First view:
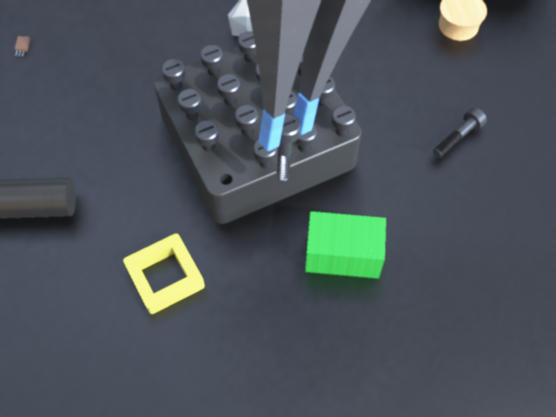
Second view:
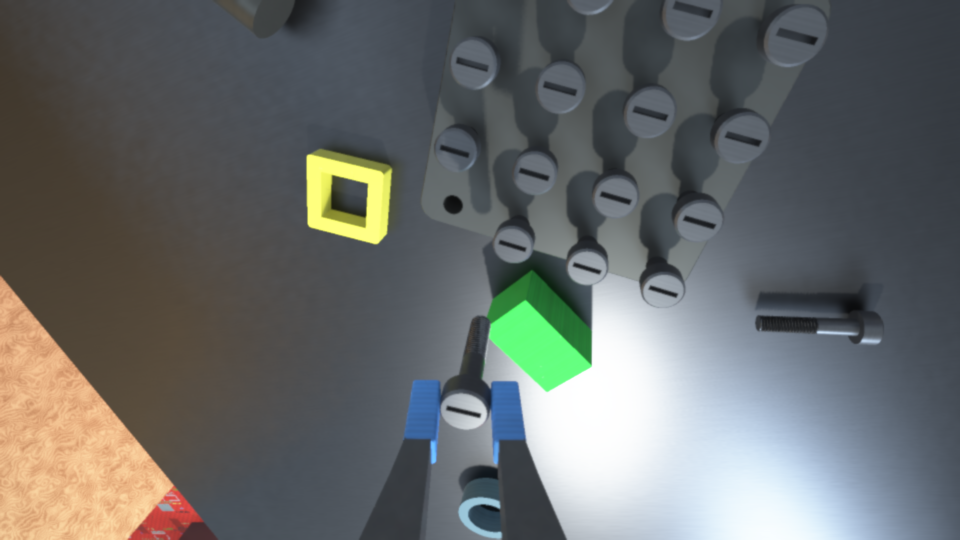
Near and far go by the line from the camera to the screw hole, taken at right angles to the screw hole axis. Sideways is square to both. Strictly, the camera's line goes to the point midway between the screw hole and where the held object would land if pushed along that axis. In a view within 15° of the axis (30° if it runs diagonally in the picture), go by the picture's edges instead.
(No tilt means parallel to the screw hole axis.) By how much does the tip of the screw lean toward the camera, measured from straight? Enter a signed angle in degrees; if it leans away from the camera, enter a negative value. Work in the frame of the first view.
5°
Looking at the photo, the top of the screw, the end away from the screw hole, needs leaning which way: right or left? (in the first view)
left
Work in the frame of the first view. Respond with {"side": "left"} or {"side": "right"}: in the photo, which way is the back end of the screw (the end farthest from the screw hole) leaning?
{"side": "right"}
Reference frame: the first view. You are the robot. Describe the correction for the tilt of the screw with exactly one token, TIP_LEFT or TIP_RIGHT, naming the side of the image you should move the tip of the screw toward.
TIP_RIGHT
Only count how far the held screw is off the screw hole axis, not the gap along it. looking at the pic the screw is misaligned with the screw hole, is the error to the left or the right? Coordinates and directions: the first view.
to the right
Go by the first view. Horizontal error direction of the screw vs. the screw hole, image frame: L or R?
R
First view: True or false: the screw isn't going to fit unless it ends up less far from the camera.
False
